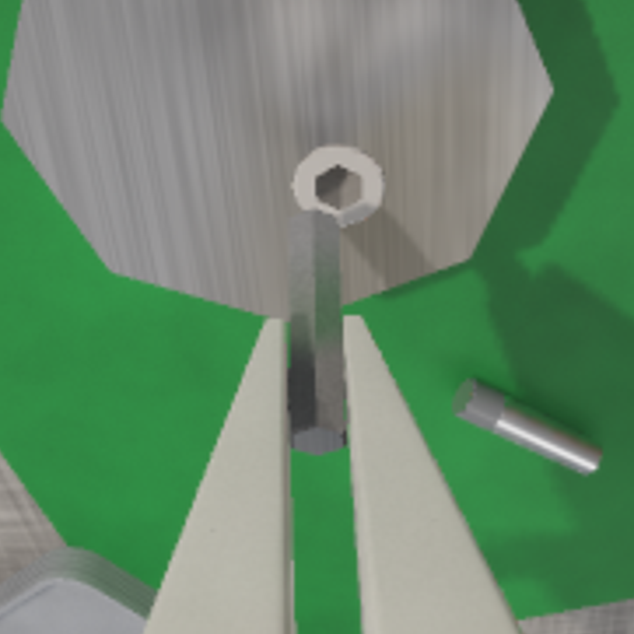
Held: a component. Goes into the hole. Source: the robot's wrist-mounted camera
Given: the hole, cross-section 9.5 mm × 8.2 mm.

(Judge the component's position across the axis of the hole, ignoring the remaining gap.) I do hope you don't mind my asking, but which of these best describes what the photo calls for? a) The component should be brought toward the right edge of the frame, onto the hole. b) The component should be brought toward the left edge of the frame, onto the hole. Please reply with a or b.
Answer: a
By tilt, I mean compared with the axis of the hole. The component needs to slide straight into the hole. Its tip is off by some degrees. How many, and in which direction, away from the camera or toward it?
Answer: 14.4 degrees, toward the camera.
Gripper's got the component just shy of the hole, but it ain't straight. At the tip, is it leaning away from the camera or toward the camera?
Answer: Toward
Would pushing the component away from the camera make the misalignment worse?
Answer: No
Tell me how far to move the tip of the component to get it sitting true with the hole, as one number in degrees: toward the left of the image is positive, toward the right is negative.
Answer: -4.1°
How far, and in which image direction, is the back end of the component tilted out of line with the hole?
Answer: 4.1° to the right
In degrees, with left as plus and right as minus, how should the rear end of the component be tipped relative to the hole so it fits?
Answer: +4.1°
